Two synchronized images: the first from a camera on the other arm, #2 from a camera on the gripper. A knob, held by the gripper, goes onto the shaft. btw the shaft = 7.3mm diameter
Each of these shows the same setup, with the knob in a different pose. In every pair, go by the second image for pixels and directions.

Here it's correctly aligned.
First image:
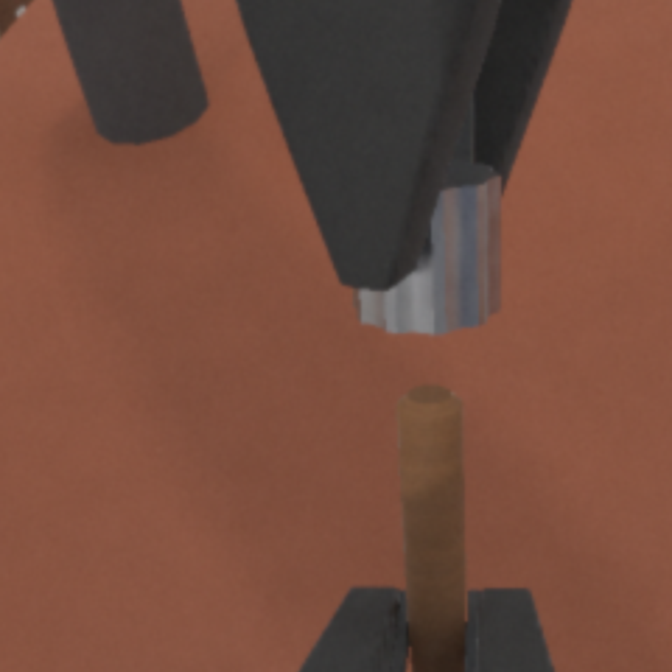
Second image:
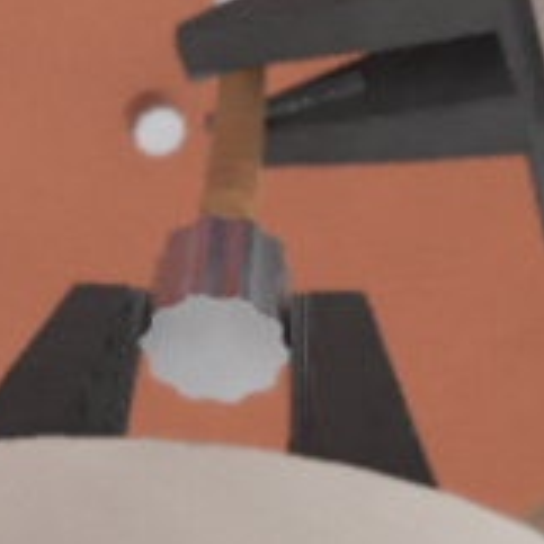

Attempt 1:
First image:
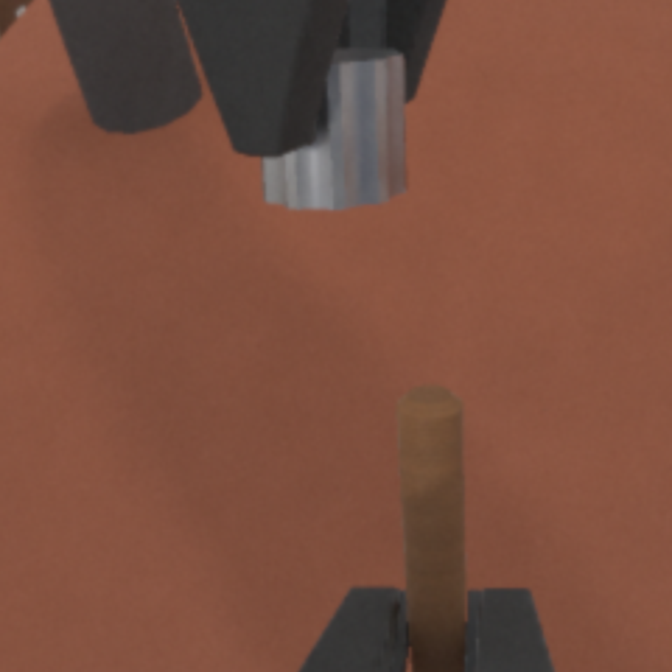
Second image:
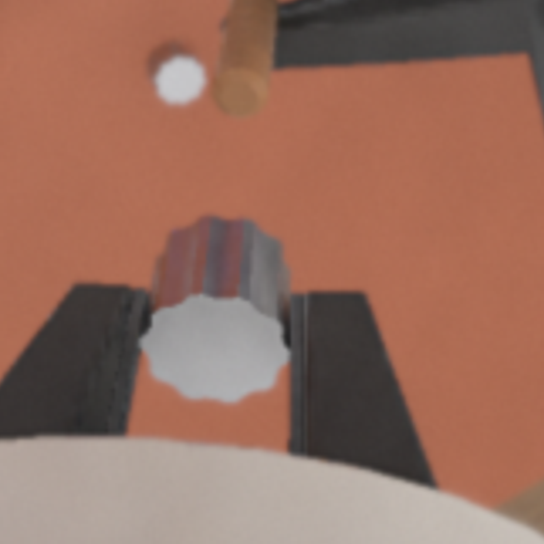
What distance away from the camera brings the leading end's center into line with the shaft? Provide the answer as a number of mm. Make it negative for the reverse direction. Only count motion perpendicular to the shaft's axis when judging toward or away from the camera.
-10.4

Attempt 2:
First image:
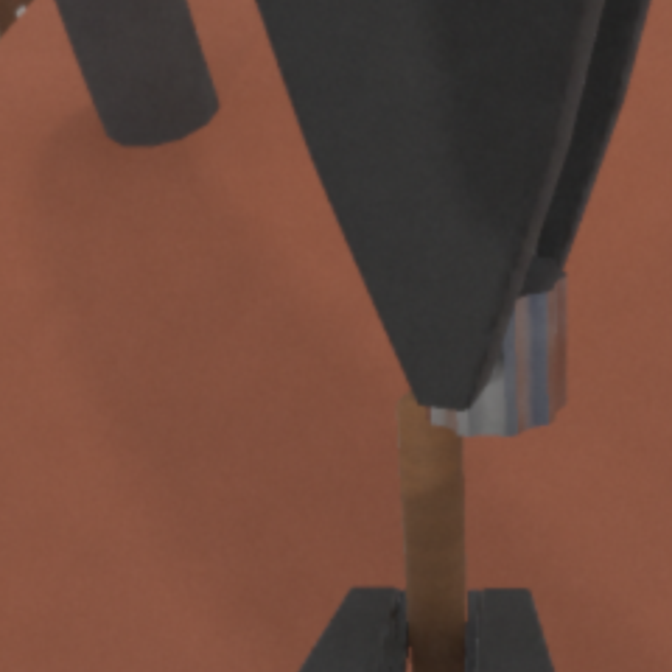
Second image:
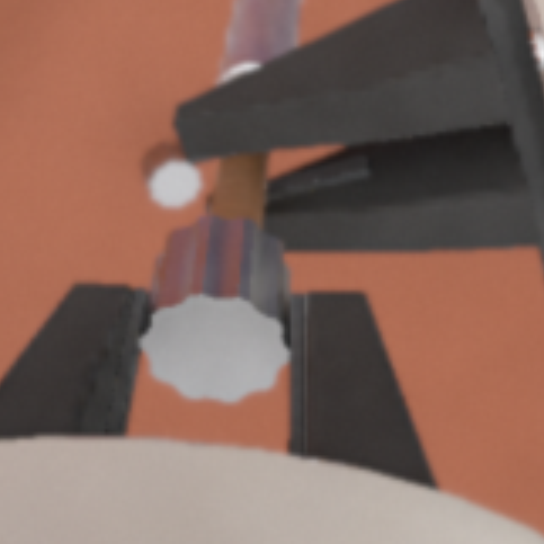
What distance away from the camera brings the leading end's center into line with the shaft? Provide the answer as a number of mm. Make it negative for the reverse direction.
7.6

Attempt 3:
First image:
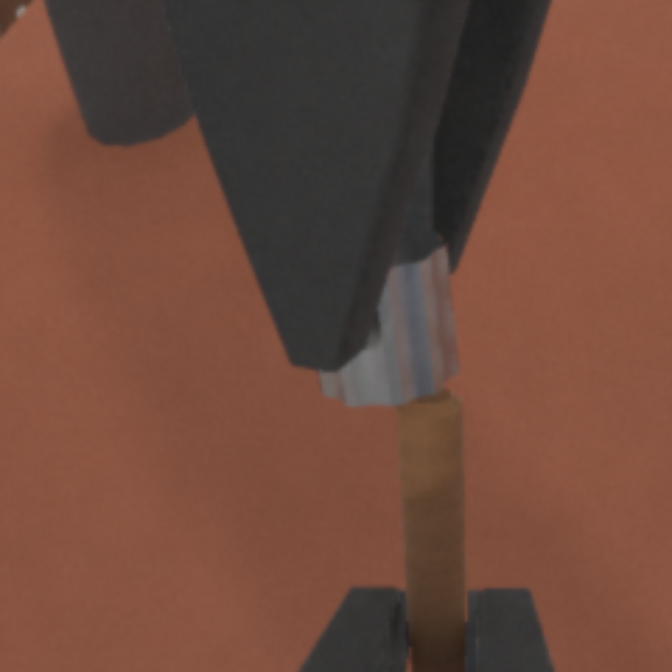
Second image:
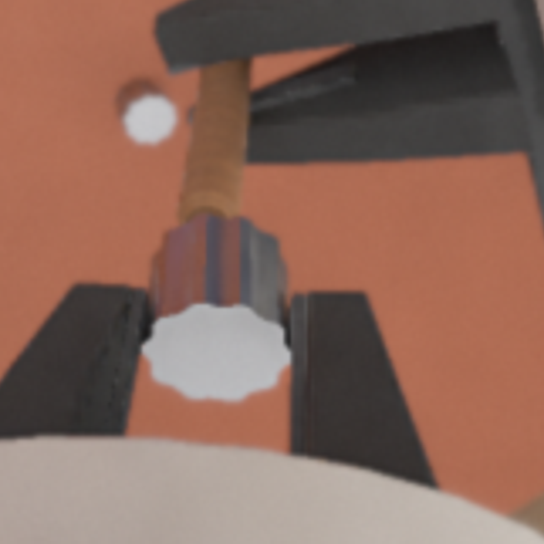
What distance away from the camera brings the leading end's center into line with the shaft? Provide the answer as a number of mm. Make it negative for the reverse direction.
-4.0

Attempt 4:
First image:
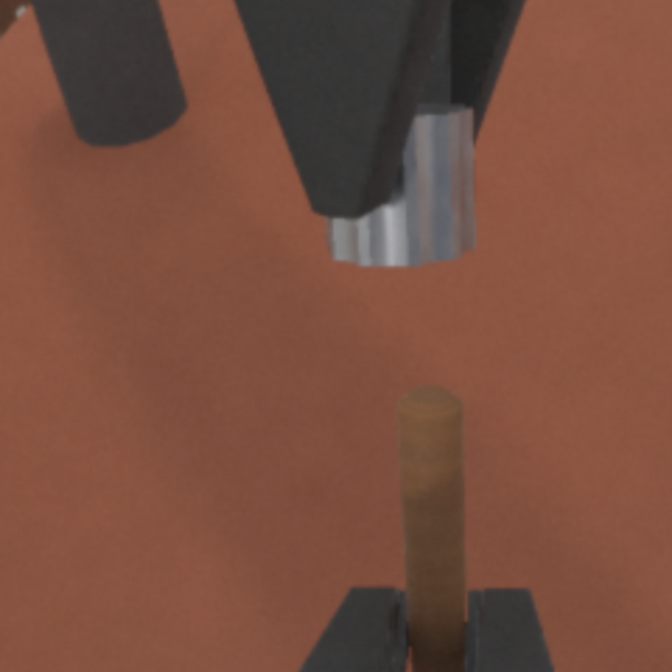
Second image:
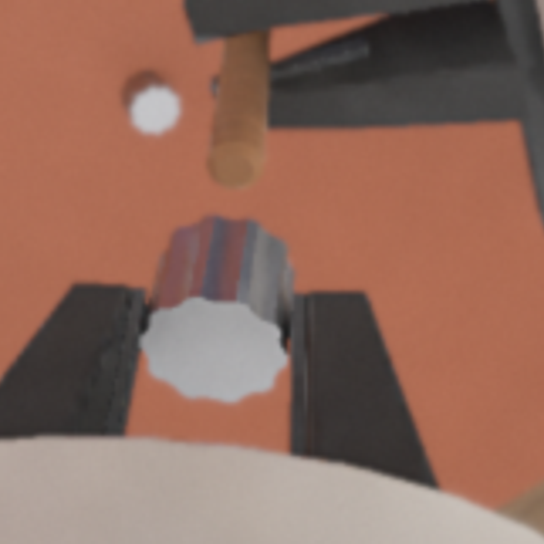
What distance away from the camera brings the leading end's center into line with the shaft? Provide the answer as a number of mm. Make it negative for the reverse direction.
-2.7
